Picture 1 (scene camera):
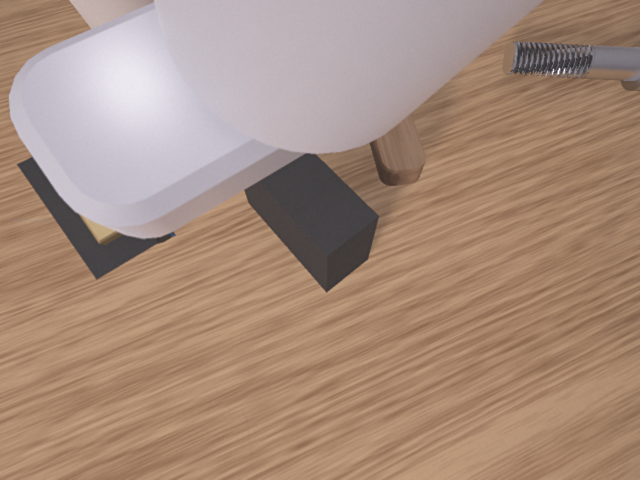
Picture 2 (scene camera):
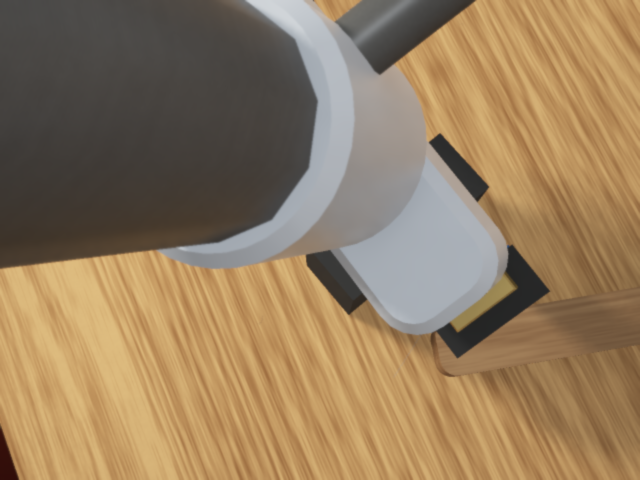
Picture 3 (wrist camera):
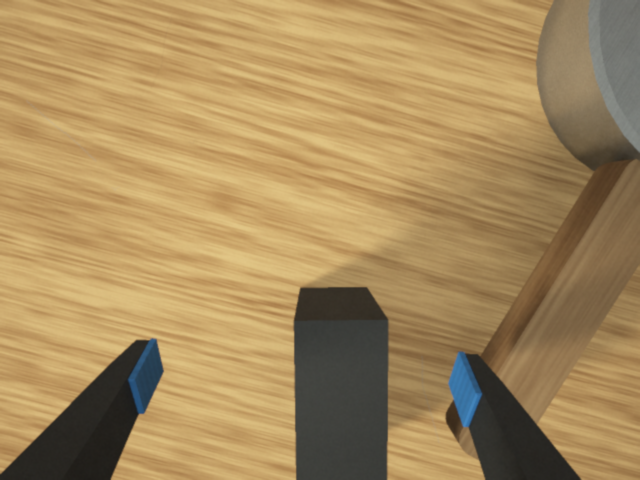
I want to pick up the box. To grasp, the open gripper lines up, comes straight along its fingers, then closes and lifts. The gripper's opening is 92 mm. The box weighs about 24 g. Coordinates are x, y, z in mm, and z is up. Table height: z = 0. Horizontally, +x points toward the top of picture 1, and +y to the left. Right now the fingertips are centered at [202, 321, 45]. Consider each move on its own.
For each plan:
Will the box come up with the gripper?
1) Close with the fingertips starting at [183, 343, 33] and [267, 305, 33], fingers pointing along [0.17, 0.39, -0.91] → No.
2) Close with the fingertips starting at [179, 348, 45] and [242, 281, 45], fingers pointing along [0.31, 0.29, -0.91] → Yes.
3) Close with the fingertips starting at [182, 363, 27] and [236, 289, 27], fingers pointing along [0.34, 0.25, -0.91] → Yes.
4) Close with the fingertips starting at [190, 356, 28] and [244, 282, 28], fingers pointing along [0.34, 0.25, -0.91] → Yes.
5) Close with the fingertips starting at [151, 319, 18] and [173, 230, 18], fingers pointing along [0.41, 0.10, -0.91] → No.
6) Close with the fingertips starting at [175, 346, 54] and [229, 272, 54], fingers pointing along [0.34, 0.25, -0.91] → No.
